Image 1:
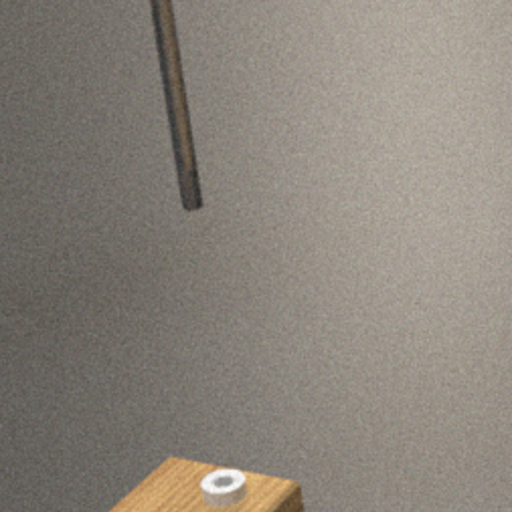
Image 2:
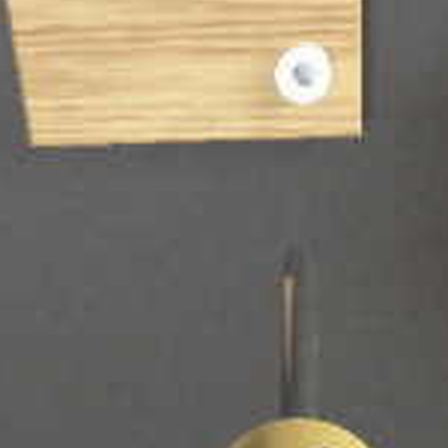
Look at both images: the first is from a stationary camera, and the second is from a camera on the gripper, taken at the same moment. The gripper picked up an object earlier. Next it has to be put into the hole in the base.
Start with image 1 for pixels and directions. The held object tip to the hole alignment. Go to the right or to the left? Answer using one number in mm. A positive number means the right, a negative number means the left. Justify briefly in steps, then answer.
Leading end at (193, 208), hole at (223, 481)
Gap along the axis ≈ 72.9 mm
Pushed straight in, it lands at (232, 483)
Its miss has a component of 8.6 px to the right
Scale that way ≈ 4.29 px/mm
Offset = 8.6 / 4.29 = 2.0 mm
Final answer: -2.0
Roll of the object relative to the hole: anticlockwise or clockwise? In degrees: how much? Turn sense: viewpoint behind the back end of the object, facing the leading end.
Unclear from this view: probably between 21° clockwise and 8° anticlockwise. I'd look again from closer, or from another side.
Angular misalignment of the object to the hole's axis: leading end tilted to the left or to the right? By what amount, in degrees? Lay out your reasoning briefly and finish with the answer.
Leading end at (193, 208)
30 mm back along its center line: (173, 82)
If it were straight, that would be at (175, 83)
The difference has a component of 1.8 px to the left
At about 4.71 px/mm, that's 1.8 / 4.71 = 0.4 mm
Its back end leans asin(0.4 / 30) = 1° that way, so its leading end points to the right
Final answer: Right, 1°
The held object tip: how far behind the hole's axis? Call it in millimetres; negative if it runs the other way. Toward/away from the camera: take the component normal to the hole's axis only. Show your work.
Image 1: leading end at (193, 208), hole at (223, 481)
Image 2: leading end at (298, 259), hole at (303, 75)
Let g be the gap along the axis, d the offset away from image 1's camera, and s the offset to the right in image 1
s ≈ 2.0 mm
In image 1 it looks 61.3 mm out along the axis: 0.85 g + 0.52 d = 61.3
In image 2 it looks 25.6 mm out along the axis: 0.32 g - 0.61 d + 0.72 s = 25.6
Solving: g = 72.9 mm, d = -1.3 mm
Final answer: -1.3
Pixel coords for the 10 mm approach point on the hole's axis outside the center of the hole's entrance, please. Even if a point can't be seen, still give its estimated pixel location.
(218, 445)
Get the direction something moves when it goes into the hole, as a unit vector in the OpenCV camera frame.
[0.03, 0.91, 0.40]
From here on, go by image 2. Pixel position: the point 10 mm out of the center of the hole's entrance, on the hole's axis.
(302, 94)
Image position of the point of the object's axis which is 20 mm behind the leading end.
(298, 321)
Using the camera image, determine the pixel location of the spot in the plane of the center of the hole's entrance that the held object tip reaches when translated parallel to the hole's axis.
(303, 89)
